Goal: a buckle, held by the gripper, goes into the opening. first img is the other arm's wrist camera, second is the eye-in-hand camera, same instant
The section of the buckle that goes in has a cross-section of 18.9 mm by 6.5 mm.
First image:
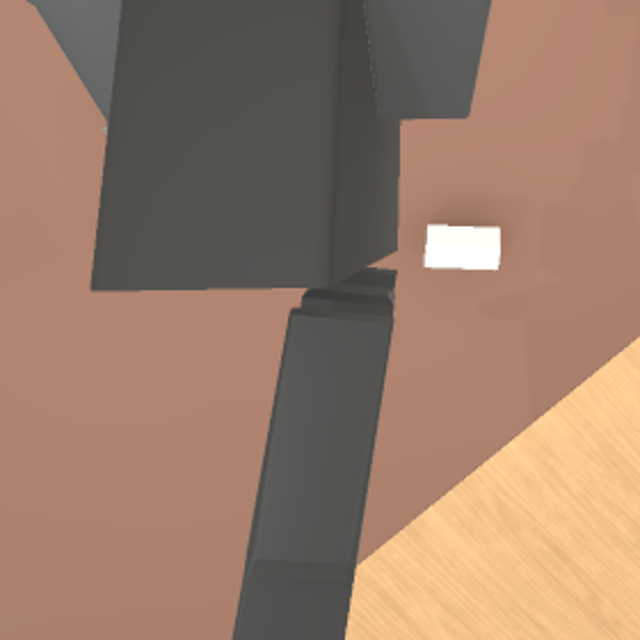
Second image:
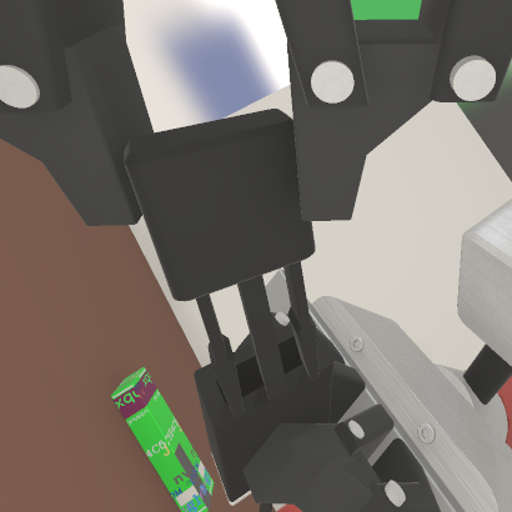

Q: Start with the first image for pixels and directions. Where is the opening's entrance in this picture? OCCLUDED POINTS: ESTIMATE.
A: (278,265)
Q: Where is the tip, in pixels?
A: (351,288)
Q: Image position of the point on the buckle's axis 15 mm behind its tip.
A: (315,509)
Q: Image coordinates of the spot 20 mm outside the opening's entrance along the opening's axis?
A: (260,578)
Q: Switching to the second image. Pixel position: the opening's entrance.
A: (265,366)
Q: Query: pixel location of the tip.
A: (274,383)
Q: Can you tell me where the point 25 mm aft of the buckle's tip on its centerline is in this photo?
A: (250,286)
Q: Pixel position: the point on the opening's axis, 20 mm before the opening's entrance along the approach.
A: (261,300)
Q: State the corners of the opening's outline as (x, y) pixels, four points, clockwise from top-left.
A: (214,376), (298,333), (314,357), (226,406)
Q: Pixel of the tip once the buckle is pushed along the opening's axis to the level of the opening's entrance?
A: (274,388)
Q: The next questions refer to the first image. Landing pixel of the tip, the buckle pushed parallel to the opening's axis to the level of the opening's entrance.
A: (352,263)
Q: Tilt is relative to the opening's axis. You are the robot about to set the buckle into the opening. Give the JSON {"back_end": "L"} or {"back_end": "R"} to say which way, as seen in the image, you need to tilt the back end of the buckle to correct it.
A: {"back_end": "R"}
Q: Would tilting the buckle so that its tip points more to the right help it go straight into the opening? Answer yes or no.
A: no
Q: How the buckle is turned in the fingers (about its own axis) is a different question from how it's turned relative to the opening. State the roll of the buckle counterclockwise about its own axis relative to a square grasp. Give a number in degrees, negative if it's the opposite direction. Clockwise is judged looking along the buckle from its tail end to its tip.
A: 25
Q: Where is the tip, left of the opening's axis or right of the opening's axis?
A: right
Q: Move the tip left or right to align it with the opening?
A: left
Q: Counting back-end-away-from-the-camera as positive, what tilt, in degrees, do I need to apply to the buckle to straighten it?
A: -6 degrees
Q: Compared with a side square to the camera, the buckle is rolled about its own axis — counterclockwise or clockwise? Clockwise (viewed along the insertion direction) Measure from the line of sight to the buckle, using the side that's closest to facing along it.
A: counterclockwise
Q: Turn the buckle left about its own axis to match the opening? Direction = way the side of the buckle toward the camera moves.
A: yes
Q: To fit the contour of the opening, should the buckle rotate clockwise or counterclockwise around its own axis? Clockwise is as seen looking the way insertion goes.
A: counterclockwise
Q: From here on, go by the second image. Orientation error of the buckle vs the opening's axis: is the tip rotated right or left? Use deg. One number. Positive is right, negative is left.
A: 7
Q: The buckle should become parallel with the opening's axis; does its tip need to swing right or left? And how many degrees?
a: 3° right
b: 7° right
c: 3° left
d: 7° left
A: d
